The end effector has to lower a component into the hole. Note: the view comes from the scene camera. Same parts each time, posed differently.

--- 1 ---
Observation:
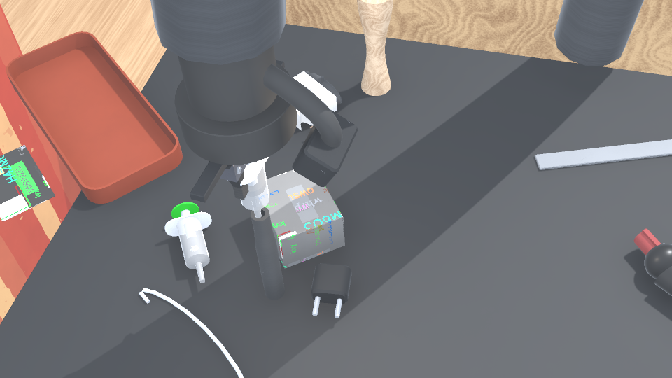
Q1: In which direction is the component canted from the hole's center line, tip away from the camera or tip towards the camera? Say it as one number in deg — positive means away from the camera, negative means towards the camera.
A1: +2.6
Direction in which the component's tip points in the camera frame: [0.03, 0.61, 0.79]

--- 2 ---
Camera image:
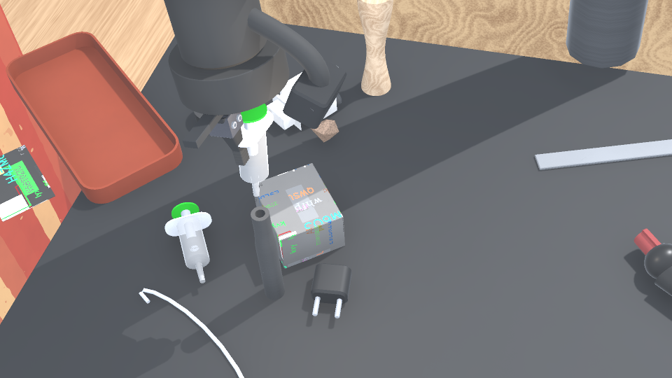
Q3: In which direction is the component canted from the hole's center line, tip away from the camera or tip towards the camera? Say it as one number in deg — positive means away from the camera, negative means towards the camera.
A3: -5.5
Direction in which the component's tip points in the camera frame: [0.00, 0.72, 0.69]

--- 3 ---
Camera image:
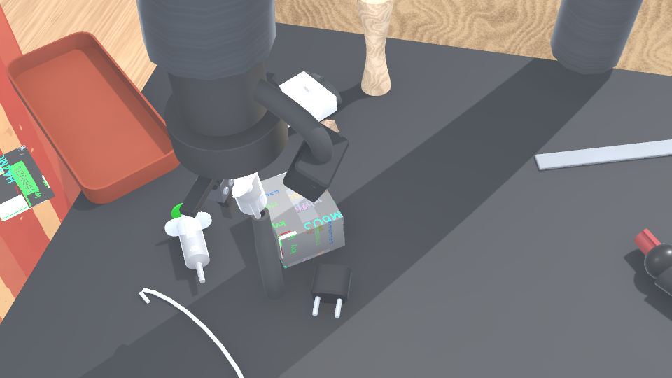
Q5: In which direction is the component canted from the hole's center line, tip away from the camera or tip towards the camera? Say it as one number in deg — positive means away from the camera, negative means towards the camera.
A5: +8.4
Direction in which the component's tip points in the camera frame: [0.11, 0.51, 0.86]
